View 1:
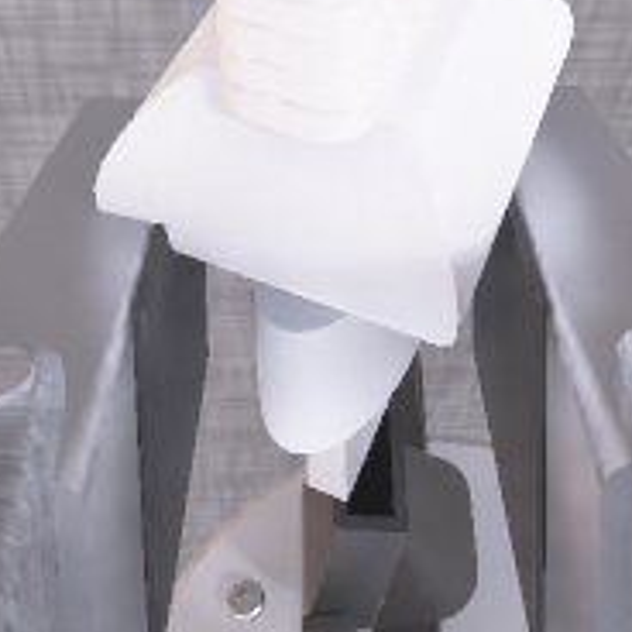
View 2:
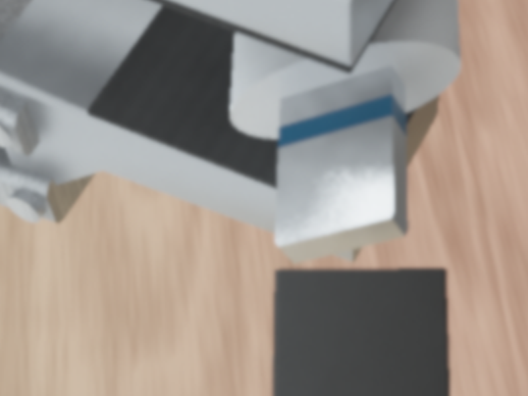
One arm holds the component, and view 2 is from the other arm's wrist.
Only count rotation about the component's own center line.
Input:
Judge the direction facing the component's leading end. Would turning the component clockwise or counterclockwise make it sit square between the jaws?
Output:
clockwise
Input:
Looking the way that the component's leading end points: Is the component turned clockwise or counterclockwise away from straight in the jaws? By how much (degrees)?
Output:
clockwise, 24.0°
